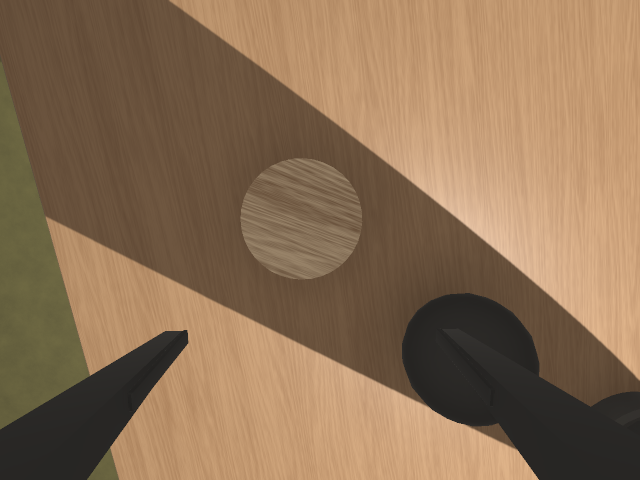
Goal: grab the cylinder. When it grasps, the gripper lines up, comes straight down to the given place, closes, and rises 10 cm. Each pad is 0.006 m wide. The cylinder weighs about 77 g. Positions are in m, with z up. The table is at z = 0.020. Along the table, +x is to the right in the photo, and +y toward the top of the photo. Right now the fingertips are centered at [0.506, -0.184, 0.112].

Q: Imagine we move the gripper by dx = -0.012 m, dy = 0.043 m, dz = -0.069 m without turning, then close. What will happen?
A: It's held firmly, and lifts cleanly.

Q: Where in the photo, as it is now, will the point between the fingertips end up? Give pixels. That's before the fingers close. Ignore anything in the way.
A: [292, 215]

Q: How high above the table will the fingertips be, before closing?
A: 0.023 m
